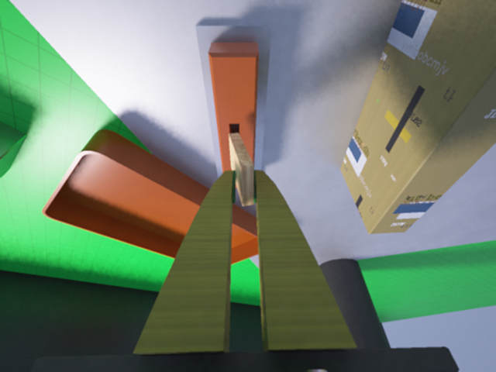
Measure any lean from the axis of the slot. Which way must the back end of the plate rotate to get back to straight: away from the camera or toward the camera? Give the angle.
Away from the camera, 15°
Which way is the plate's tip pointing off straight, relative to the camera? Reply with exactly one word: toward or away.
away
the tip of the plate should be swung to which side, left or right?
right
